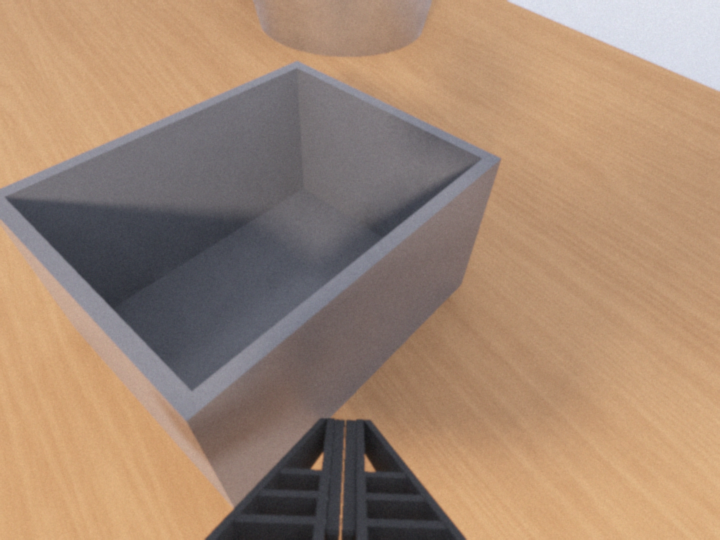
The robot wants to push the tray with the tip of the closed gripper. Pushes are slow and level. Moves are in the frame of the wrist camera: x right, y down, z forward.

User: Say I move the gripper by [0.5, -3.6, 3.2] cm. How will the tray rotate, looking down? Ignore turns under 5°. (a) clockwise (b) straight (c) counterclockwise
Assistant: c

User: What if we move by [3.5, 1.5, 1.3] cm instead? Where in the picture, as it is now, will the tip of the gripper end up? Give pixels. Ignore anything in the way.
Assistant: [487, 477]

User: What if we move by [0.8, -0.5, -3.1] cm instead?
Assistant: [389, 471]
